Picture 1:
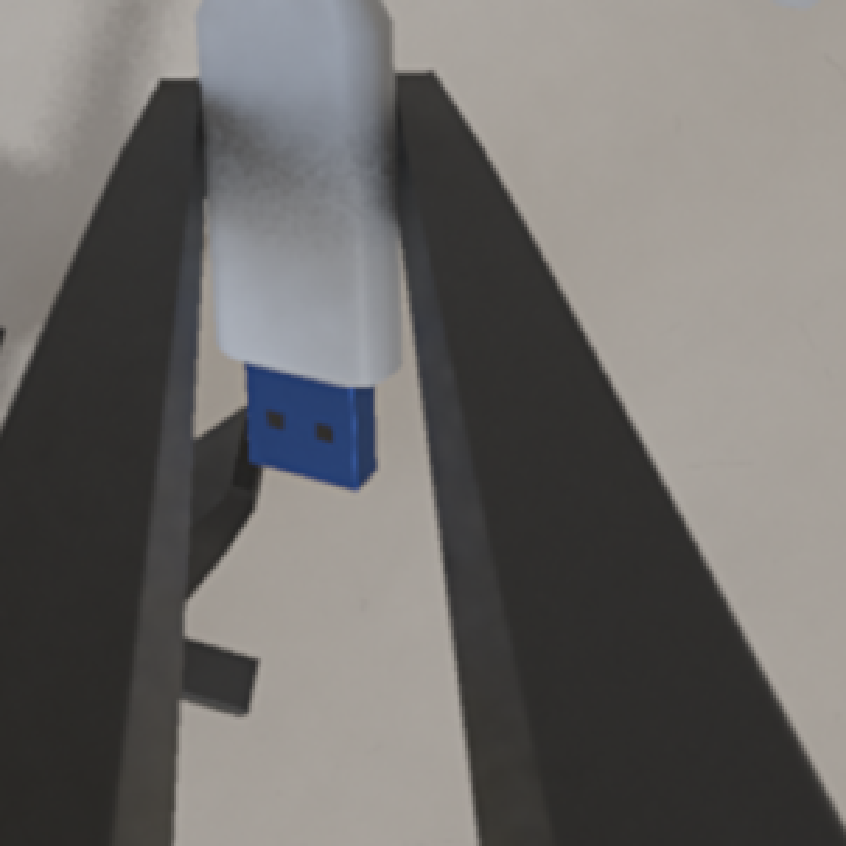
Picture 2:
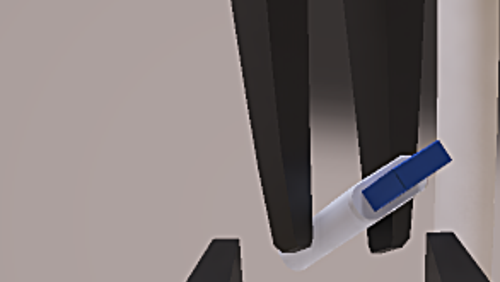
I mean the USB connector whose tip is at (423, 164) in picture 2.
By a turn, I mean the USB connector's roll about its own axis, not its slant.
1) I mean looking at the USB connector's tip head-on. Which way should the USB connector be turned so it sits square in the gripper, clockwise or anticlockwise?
clockwise
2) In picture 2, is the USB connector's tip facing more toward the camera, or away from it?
toward
